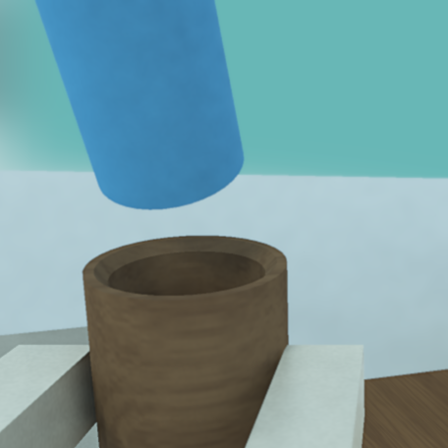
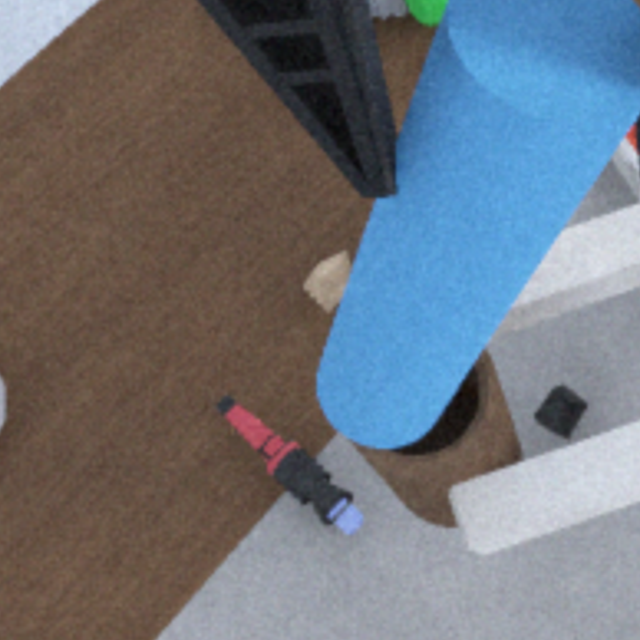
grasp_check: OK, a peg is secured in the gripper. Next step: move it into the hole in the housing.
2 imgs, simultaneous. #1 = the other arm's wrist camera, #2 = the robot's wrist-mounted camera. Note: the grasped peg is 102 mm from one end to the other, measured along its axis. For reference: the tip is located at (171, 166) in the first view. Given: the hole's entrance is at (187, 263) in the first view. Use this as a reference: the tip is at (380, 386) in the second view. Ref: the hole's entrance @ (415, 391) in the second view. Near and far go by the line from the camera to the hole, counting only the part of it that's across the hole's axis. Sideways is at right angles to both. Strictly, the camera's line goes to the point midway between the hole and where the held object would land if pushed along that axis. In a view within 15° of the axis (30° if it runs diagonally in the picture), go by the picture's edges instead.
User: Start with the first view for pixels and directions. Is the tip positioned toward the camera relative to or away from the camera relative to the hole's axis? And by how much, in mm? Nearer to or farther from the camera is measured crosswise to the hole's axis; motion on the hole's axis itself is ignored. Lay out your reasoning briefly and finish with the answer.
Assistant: The first view: tip at (171, 166), hole at (187, 263)
The second view: tip at (380, 386), hole at (415, 391)
Let g be the gap along the axis, d the offset away from the first view's camera, and s the offset to the right in the first view
s ≈ -1.7 mm
In the first view it looks 16.6 mm out along the axis: 0.95 g + 0.32 d = 16.6
In the second view it looks -5.3 mm across the axis (right is positive): -1.0 d - 0.06 s = -5.3
Solving: g = 15.7 mm, d = 5.4 mm
So: Away, 5.4 mm
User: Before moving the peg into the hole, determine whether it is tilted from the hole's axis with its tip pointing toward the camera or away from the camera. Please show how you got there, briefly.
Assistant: If it were straight, the peg would be seen about 78° from end-on
It's seen about 58° from end-on
Its rear end leans 78 - 58 = 20° toward the camera, so its tip points away from the camera
So: Away
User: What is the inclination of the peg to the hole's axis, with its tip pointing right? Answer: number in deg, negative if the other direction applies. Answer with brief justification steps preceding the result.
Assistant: Tip at (171, 166)
20 mm back along its center line: (143, 57)
If it were straight, that would be at (164, 44)
The difference has a component of 21.3 px left
At about 6.65 px/mm, that's 21.3 / 6.65 = 3.2 mm
Its rear end leans asin(3.2 / 20) = 9° that way, so its tip points right
So: +9
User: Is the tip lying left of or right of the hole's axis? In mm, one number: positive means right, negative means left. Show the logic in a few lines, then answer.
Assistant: Tip at (171, 166), hole at (187, 263)
Gap along the axis ≈ 15.7 mm
Pushed straight in, it lands at (177, 254)
Its miss has a component of 10.2 px left
Scale that way ≈ 6.03 px/mm
Offset = 10.2 / 6.03 = 1.7 mm
So: -1.7
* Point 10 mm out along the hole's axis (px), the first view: (184, 206)
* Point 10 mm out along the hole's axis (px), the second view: (406, 374)
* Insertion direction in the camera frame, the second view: [0.11, 0.32, 0.94]
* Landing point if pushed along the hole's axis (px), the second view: (397, 412)
